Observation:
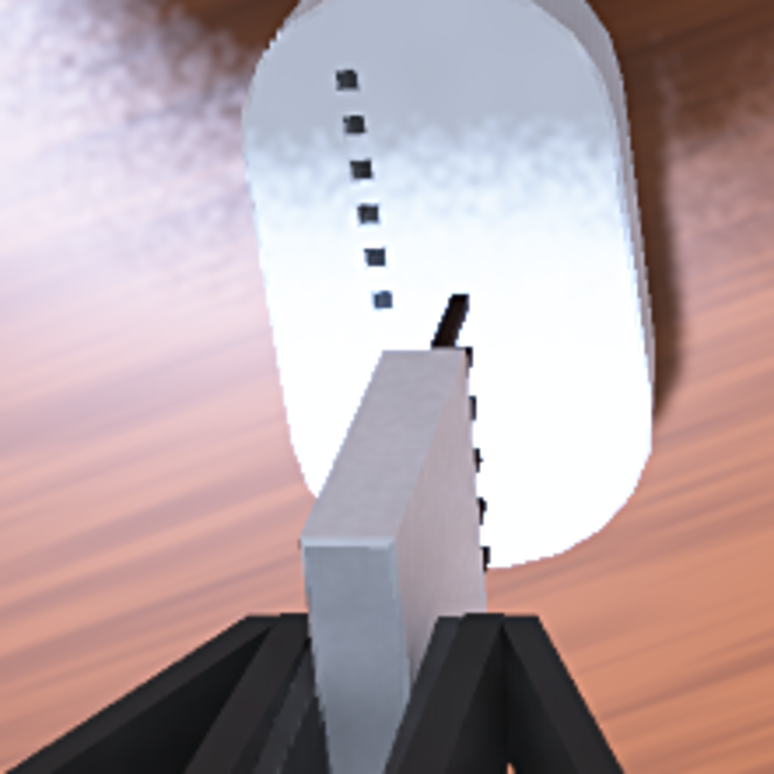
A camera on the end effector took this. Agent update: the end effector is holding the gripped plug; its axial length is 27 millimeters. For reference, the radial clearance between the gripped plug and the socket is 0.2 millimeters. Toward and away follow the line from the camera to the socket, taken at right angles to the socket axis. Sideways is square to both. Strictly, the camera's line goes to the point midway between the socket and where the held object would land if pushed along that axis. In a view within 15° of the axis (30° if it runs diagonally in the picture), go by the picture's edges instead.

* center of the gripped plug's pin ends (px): (471, 429)
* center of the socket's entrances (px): (364, 193)
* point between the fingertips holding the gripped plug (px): (397, 682)
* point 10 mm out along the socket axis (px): (341, 246)
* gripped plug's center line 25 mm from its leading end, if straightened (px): (413, 671)
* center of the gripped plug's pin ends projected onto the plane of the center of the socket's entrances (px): (522, 214)
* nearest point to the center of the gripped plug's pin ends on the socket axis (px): (274, 404)
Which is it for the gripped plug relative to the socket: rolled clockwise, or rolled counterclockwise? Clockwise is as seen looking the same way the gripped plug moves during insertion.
clockwise
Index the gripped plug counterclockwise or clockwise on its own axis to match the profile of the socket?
counterclockwise
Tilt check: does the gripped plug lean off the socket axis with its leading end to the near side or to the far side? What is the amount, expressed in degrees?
near side, 6 degrees
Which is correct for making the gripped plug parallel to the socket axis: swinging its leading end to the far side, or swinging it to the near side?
far side
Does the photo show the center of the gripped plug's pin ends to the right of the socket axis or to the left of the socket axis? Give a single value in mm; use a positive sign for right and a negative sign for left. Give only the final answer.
11.4
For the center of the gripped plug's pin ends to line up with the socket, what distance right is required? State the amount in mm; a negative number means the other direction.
-11.4
